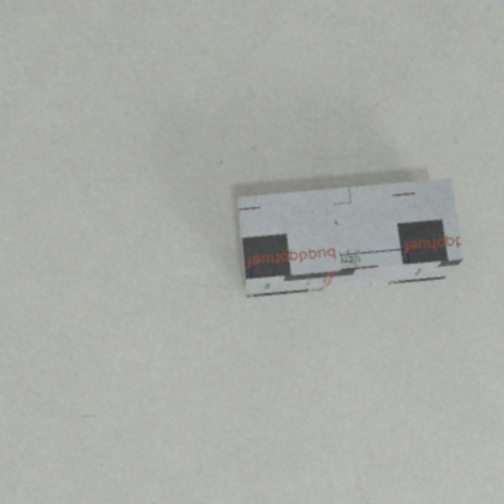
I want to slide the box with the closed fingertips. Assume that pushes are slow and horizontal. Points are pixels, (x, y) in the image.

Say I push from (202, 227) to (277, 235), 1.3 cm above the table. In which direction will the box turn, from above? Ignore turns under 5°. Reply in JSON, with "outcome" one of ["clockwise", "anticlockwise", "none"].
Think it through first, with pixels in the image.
In the image, it goes mostly right.
The center of mass is at (345, 239).
The push's line passes through the center of mass.
Pushing right, through the center of mass, slides it with almost no turn.
Answer: {"outcome": "none"}
